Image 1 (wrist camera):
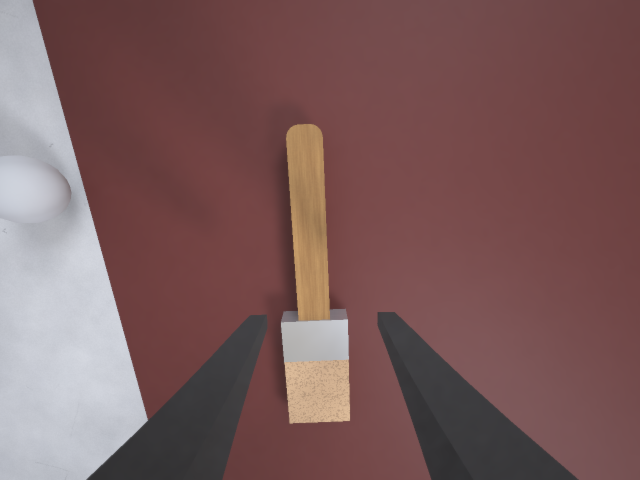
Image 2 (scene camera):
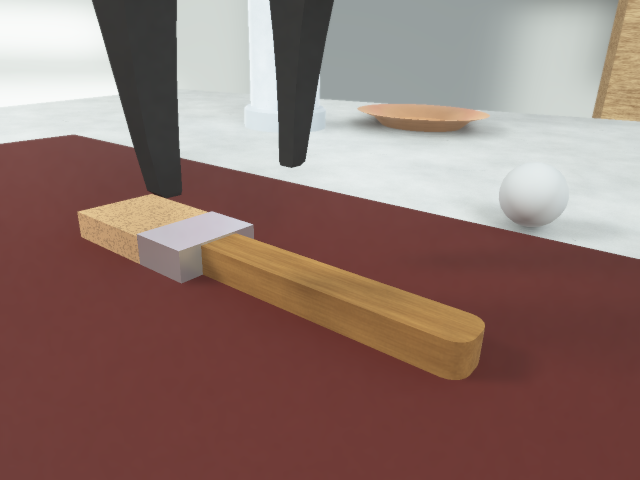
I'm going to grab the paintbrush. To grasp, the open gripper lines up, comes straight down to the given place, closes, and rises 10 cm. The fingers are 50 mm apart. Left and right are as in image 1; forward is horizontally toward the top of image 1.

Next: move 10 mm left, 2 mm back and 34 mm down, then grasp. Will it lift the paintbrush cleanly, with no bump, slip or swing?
Yes

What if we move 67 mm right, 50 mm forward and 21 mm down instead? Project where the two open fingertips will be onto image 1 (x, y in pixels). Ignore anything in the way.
[406, 204] and [508, 202]

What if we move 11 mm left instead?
[242, 320] and [352, 317]

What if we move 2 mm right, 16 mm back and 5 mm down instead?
[275, 344] and [378, 341]

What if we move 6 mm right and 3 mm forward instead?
[280, 314] and [391, 312]
